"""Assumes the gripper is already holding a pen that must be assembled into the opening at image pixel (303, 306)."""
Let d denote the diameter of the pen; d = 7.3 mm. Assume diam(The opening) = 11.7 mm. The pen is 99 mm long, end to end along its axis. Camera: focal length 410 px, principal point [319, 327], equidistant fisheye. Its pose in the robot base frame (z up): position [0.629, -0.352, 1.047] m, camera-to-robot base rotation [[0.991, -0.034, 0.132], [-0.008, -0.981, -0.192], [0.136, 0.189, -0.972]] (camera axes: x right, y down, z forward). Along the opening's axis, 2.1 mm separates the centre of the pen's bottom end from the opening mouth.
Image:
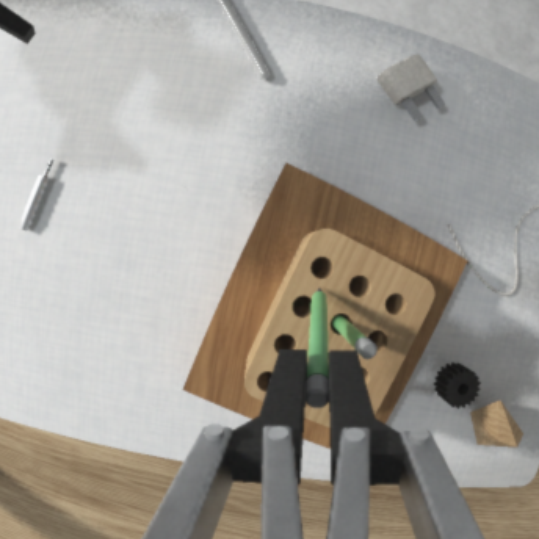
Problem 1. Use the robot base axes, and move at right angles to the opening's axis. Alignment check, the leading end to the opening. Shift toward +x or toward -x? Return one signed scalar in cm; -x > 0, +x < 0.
0.82
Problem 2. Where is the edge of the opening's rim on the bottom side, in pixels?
[303, 317]
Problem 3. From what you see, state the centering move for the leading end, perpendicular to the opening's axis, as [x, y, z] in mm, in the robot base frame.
[-8.2, -9.8, 0.0]
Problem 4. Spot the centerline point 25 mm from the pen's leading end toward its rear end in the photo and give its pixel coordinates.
[319, 306]
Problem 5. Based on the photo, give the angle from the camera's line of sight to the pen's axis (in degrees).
19
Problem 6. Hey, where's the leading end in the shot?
[319, 288]
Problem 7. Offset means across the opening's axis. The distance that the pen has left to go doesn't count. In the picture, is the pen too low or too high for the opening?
It's too high in the picture.
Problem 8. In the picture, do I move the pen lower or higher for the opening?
Move it lower in the picture.
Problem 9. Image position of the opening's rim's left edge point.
[292, 307]
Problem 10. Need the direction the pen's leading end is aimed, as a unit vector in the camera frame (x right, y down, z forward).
[0.01, -0.42, 0.91]
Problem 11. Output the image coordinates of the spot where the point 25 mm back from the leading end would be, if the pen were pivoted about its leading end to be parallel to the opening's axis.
[327, 293]
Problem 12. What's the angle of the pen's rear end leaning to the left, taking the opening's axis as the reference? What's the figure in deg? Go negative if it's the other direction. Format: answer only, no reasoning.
8
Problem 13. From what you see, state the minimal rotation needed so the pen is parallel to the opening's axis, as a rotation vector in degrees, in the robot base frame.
[-14, 8, 0]
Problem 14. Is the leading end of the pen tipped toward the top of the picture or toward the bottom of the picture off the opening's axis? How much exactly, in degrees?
14° up
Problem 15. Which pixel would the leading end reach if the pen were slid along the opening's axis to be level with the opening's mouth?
[319, 287]
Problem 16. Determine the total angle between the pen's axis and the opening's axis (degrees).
16
